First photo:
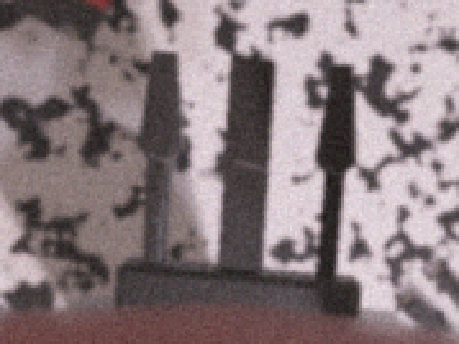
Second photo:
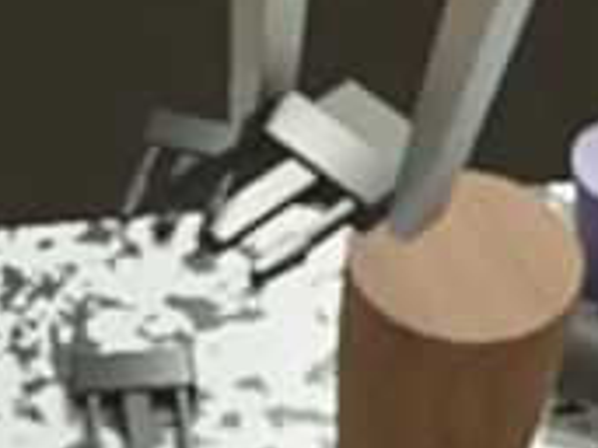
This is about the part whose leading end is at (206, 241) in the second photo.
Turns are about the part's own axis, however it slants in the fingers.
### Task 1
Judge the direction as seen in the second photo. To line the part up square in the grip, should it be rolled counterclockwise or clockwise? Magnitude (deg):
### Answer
6 degrees counterclockwise

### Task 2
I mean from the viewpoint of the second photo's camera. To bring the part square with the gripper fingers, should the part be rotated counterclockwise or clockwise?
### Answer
Counterclockwise

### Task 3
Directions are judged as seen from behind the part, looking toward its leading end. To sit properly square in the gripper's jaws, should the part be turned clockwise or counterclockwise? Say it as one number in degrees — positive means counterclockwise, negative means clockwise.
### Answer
-6
